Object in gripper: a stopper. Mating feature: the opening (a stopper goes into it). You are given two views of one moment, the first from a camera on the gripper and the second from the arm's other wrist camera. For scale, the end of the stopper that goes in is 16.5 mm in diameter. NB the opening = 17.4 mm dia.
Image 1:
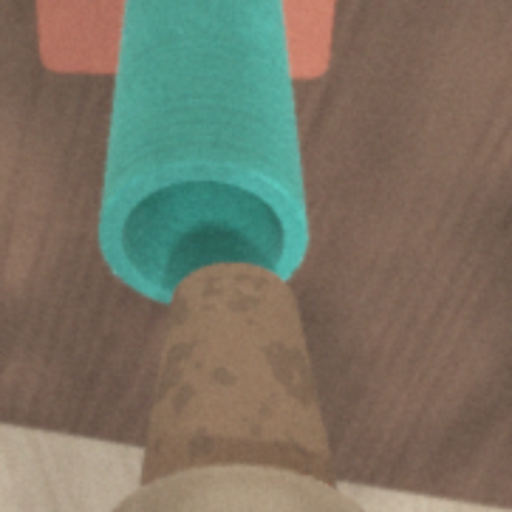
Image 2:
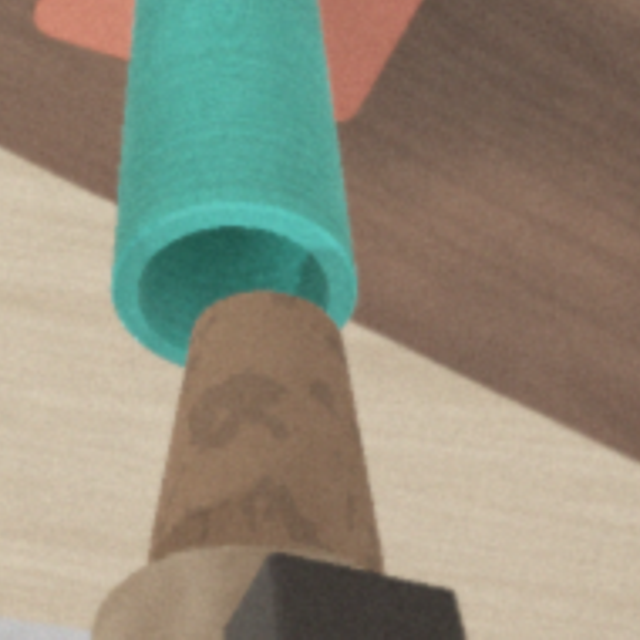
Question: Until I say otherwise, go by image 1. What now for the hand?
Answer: Swing the stopper's rear end 3° away from the viewer, pivoting on its tip. Shift the stopper 3.0 mm to the left and 1.8 mm toward the viewer. Then push it straight in.
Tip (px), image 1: [233, 309]
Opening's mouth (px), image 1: [203, 240]
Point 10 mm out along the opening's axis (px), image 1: [202, 322]
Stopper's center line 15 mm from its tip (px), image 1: [236, 449]
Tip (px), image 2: [267, 346]
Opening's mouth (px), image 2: [233, 296]
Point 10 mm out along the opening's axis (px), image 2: [235, 393]
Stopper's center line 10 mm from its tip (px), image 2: [266, 454]
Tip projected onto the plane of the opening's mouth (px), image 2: [263, 278]
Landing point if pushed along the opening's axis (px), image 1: [231, 252]
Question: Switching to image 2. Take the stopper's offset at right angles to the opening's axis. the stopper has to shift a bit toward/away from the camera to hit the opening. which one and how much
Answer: away, 2.2 mm
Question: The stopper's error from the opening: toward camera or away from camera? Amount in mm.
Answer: Toward camera, 2.2 mm.
